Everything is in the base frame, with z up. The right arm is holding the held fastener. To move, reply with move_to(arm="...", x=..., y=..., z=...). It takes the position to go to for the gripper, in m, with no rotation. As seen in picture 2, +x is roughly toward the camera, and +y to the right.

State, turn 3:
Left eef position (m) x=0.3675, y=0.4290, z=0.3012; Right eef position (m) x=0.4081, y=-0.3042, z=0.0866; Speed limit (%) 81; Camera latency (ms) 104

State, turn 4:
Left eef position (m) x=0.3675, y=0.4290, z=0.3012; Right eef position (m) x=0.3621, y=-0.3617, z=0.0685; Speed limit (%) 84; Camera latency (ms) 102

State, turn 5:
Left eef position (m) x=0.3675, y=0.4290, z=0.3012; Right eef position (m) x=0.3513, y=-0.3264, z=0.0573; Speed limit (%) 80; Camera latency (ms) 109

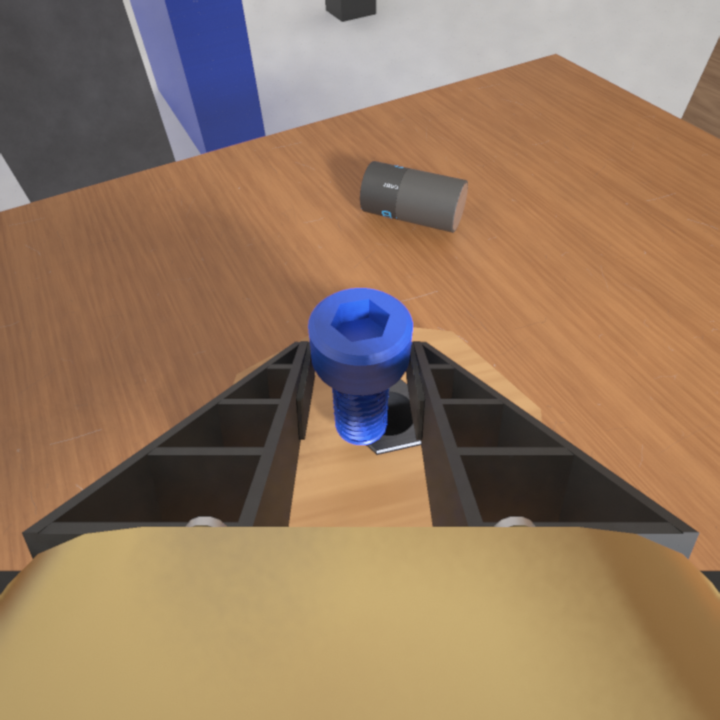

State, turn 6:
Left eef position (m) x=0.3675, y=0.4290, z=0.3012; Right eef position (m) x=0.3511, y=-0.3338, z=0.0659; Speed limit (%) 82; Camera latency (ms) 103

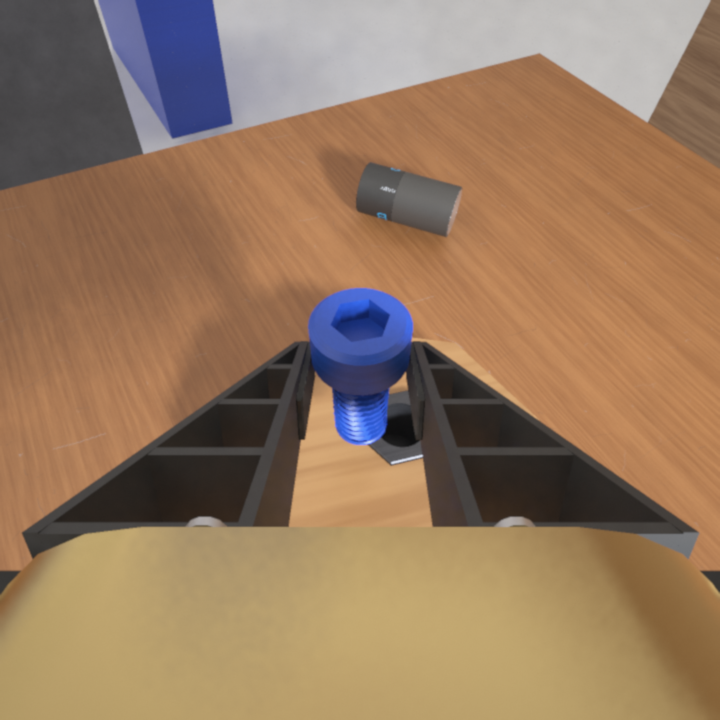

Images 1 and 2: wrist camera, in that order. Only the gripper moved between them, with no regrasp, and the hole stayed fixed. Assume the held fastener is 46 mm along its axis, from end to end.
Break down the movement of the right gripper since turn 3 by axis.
x=-0.0570, y=-0.0296, z=-0.0207
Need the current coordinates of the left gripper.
x=0.3675, y=0.4290, z=0.3012
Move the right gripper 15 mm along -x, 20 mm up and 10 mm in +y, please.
move_to(arm="right", x=0.3361, y=-0.3238, z=0.0859)
